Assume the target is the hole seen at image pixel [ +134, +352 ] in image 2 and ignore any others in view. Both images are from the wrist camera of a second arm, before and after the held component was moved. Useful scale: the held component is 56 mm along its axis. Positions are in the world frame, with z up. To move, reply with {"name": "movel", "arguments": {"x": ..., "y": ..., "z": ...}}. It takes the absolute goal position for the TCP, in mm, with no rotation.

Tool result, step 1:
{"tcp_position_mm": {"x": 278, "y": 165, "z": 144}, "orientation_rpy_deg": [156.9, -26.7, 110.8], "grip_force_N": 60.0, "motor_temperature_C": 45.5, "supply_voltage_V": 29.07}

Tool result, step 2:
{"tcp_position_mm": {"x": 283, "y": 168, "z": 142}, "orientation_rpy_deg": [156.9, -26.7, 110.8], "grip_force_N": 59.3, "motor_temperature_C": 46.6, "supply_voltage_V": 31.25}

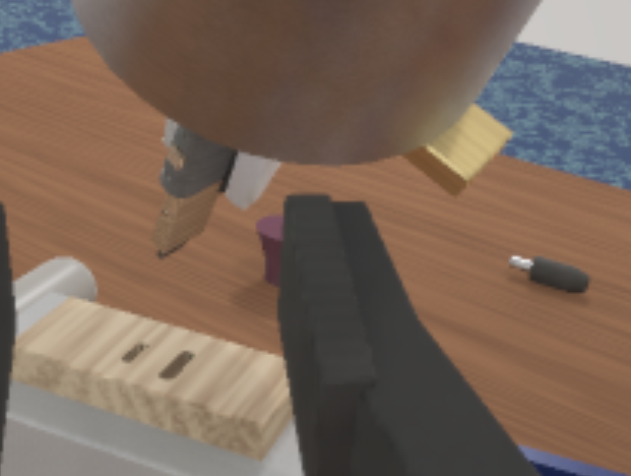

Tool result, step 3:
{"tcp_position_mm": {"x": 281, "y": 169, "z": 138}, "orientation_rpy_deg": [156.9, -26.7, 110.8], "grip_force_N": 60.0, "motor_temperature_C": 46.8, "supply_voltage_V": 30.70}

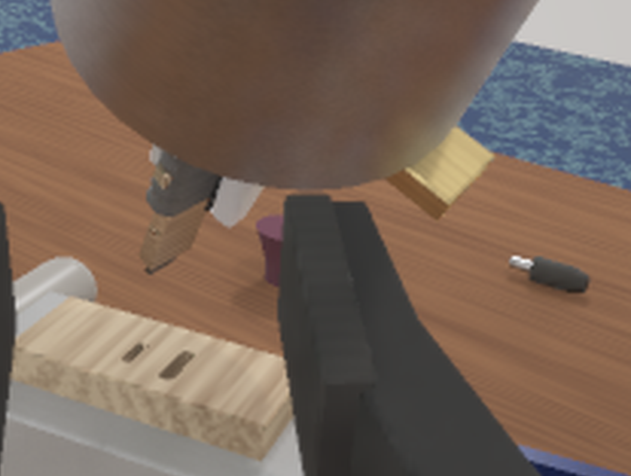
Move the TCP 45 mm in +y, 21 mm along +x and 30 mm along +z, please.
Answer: {"name": "movel", "arguments": {"x": 302, "y": 214, "z": 168}}
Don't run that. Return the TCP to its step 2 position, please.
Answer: {"name": "movel", "arguments": {"x": 283, "y": 168, "z": 142}}
